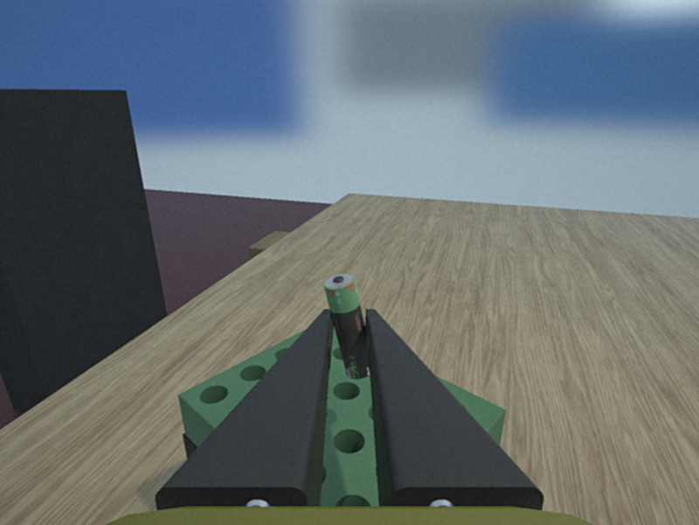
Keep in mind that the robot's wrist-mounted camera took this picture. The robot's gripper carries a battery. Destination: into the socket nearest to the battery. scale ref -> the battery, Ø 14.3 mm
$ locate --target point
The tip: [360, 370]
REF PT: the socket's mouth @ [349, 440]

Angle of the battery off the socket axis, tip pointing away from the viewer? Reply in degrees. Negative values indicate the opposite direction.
1
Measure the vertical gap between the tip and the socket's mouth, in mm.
43.1
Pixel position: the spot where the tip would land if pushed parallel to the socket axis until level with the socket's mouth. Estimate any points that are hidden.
[359, 437]
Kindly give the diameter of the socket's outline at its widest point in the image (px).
32
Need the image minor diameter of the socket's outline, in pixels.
24
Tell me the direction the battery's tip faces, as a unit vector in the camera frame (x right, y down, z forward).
[0.21, 0.90, 0.38]
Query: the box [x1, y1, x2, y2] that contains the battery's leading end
[346, 361, 374, 379]
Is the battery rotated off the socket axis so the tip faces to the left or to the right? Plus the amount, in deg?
12° right
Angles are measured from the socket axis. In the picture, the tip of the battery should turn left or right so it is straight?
left
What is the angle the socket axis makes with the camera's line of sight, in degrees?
45
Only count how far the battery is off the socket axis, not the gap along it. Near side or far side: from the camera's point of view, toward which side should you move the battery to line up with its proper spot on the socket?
Near side
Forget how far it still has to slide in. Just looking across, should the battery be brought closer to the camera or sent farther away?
closer
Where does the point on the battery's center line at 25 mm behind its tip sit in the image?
[350, 327]
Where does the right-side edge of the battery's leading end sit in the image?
[374, 368]
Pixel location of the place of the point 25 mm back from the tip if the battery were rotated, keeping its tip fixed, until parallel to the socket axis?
[360, 326]
